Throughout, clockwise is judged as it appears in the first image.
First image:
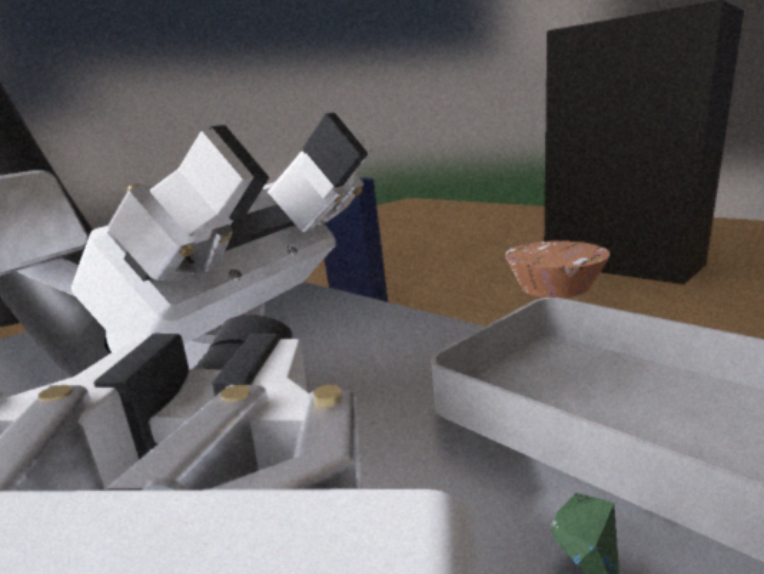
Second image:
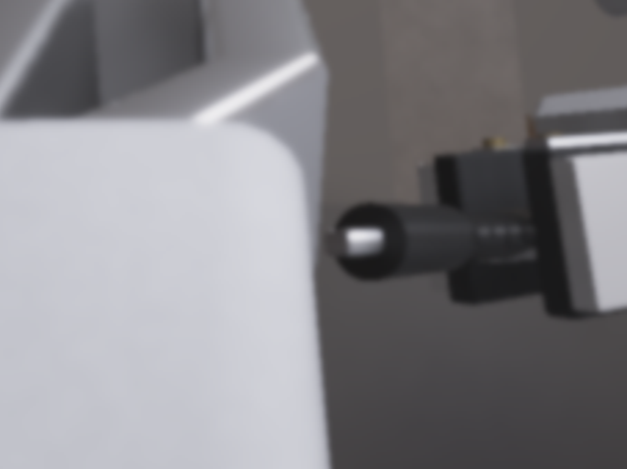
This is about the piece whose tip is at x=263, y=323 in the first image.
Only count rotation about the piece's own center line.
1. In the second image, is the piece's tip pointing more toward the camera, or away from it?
toward
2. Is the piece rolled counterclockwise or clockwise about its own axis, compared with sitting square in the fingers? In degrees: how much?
clockwise, 5°
